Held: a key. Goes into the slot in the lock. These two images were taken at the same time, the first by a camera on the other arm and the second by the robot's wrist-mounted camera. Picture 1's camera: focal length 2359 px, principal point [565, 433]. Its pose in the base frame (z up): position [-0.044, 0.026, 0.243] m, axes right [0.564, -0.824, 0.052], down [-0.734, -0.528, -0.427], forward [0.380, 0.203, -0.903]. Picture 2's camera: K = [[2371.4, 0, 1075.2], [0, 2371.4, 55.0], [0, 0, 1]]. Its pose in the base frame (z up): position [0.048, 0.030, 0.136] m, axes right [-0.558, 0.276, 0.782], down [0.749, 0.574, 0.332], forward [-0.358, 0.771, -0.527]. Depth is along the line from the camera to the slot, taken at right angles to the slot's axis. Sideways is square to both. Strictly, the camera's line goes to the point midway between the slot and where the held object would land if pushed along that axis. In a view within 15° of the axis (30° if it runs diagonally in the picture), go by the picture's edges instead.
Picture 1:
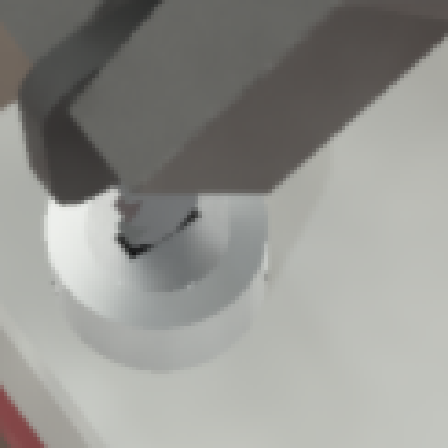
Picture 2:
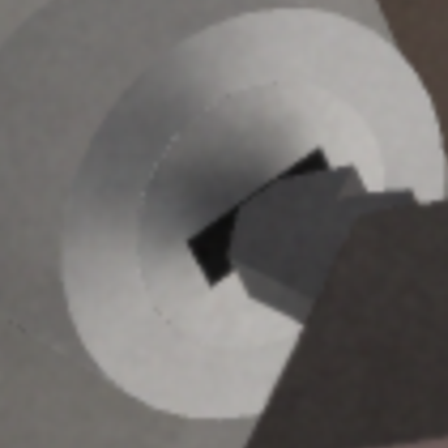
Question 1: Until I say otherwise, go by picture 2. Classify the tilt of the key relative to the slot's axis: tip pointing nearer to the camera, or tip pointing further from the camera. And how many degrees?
0 deg
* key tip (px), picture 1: [157, 227]
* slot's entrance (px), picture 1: [157, 226]
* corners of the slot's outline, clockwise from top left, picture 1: [113, 237], [184, 192], [202, 216], [131, 261]
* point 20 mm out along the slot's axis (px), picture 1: [151, 132]
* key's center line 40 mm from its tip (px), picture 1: [143, 22]
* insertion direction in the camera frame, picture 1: [-0.13, 0.33, 0.93]
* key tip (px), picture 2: [268, 212]
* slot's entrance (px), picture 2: [265, 215]
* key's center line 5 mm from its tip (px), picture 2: [326, 240]
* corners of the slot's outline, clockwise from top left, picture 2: [184, 241], [319, 144], [342, 191], [210, 288]
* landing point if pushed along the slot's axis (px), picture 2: [267, 212]
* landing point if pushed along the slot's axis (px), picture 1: [157, 228]
